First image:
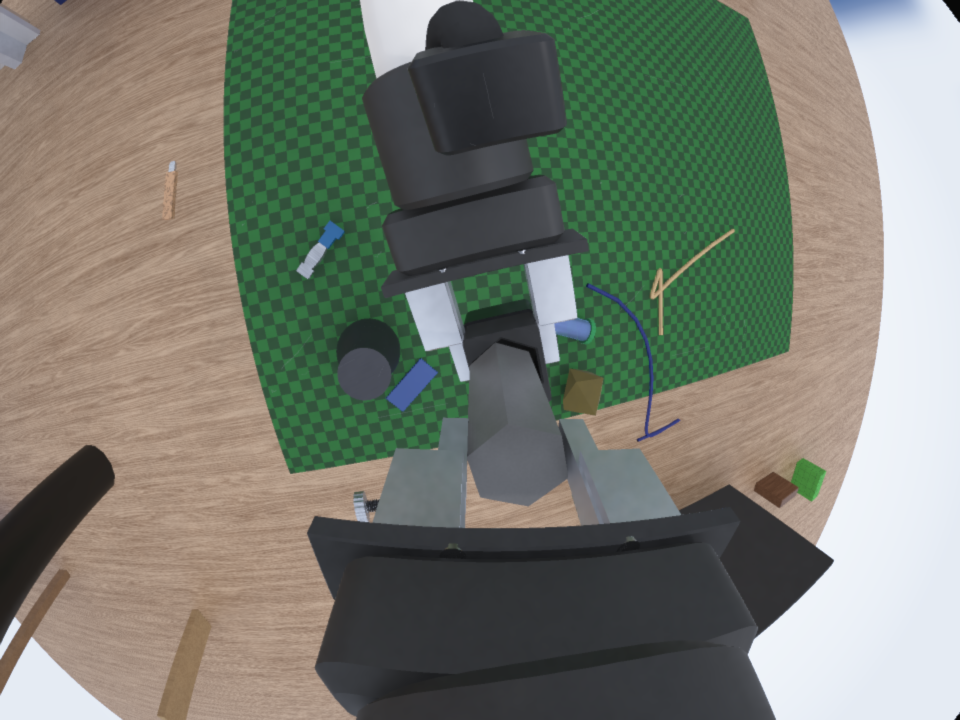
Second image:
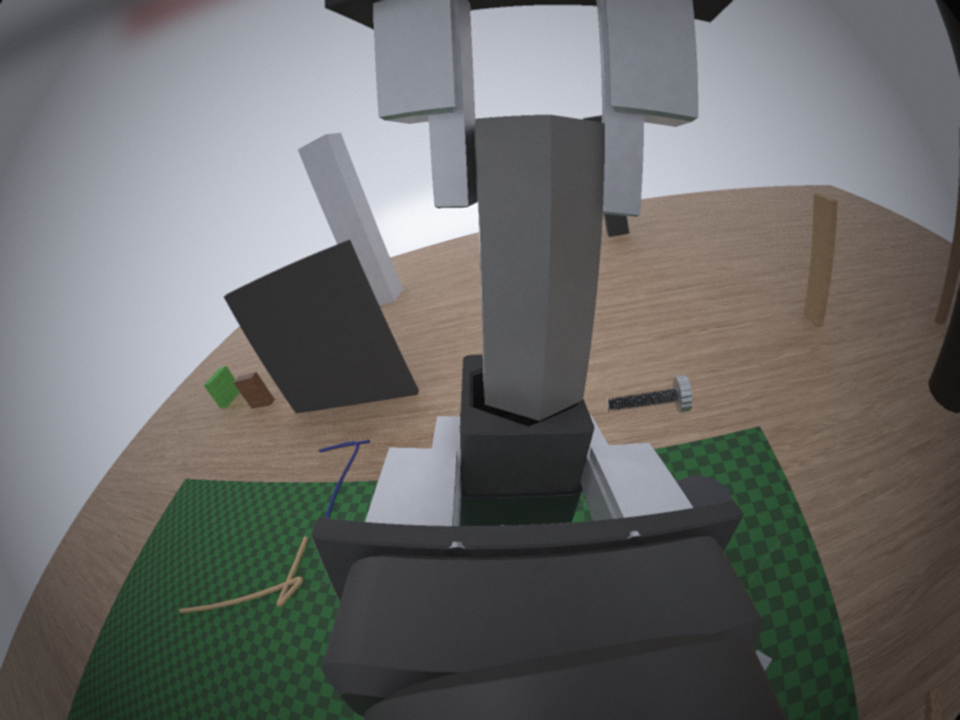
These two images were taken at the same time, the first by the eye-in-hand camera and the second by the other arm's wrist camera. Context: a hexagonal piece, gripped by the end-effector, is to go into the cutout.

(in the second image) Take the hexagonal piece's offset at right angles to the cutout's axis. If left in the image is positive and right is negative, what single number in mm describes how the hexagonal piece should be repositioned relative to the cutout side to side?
+2.7 mm

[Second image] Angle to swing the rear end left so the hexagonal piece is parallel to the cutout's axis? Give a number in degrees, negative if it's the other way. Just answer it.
-2

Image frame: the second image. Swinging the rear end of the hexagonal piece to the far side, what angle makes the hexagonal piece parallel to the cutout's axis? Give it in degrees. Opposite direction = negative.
0

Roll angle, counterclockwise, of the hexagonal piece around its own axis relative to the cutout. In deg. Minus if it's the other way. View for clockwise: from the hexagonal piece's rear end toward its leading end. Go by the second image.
1
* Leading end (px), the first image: (503, 374)
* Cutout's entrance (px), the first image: (508, 372)
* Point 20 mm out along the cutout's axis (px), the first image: (510, 391)
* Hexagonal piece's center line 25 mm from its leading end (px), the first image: (507, 398)
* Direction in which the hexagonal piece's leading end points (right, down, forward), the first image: [0.01, -0.37, 0.93]
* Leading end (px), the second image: (531, 385)
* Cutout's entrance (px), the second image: (521, 387)
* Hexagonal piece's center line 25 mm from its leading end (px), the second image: (534, 305)
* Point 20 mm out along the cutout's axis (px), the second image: (526, 324)
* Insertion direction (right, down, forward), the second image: [0.00, 0.85, 0.52]
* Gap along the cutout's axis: 0.7 mm
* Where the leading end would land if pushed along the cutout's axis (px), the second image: (531, 387)
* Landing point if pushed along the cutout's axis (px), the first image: (502, 373)

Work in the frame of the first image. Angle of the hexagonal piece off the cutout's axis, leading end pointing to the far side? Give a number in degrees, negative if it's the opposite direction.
0

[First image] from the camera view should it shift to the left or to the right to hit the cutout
to the right
